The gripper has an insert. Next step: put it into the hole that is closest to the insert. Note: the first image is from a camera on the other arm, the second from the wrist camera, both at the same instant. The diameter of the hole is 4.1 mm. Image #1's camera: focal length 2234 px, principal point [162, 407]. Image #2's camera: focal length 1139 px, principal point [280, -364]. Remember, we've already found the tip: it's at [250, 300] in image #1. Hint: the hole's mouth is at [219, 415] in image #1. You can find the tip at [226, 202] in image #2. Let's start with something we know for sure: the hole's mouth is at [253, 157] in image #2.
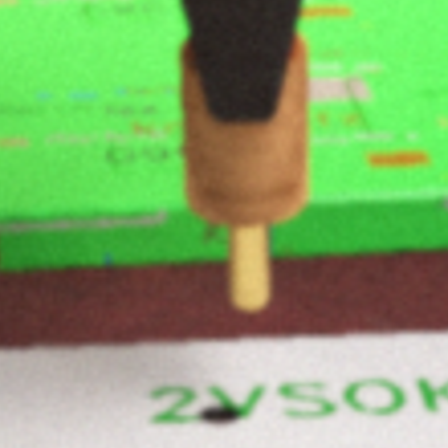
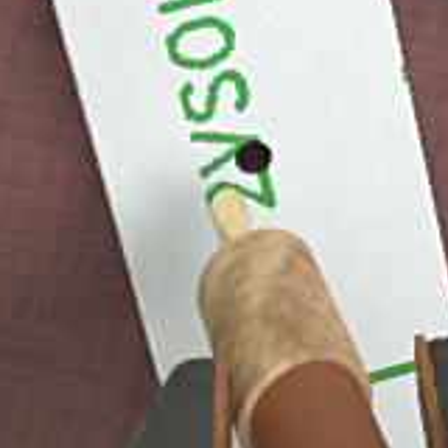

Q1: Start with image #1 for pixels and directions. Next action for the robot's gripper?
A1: Tilt the insert's tail end 10.3° to the far side, pivoting on its tip. Shift the insert 0.3 cm left and 0.3 cm to the near side. Then push it straight in.
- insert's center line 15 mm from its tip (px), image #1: [246, 155]
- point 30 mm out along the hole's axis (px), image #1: [217, 97]
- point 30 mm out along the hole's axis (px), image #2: [287, 391]
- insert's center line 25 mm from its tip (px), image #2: [306, 412]
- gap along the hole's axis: 1.0 cm
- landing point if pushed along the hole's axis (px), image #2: [219, 140]
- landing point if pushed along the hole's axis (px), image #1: [250, 398]
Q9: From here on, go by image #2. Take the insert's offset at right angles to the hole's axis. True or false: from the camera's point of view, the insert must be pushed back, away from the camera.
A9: True
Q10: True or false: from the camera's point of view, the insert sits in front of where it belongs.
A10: True
